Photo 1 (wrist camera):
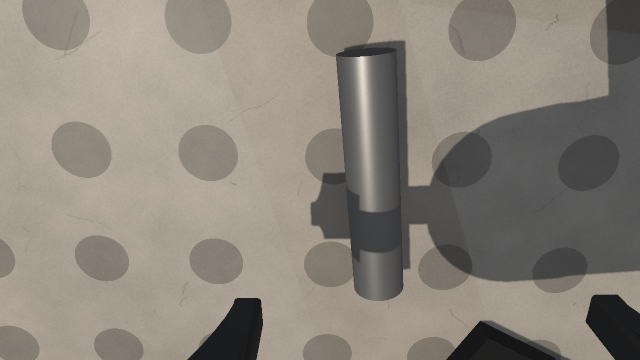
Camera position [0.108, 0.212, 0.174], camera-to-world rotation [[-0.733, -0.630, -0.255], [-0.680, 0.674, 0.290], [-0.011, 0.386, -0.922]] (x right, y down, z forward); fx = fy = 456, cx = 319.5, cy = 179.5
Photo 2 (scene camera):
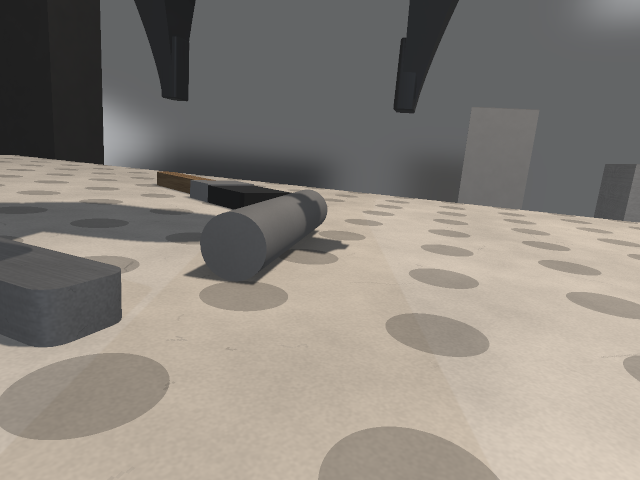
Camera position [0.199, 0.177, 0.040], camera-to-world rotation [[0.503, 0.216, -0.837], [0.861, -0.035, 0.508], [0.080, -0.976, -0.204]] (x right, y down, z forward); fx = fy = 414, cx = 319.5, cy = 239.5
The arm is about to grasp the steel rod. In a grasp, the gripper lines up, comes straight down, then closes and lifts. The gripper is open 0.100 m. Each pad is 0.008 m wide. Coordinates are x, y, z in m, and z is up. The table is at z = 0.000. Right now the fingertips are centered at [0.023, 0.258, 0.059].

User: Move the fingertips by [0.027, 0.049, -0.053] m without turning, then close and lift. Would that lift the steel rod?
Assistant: No

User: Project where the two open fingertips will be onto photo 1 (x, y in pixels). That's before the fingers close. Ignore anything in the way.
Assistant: [156, 263] and [388, 260]
